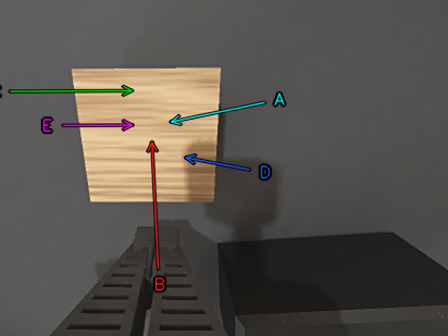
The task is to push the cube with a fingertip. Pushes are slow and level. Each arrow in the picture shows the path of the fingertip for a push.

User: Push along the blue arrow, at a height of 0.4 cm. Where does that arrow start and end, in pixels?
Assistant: From [249, 169] to [186, 157]

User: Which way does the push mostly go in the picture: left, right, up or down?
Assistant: left

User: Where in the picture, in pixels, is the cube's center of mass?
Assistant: [155, 128]

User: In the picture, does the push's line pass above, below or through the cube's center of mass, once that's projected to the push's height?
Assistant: Below it

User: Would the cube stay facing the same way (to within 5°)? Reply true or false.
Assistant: false
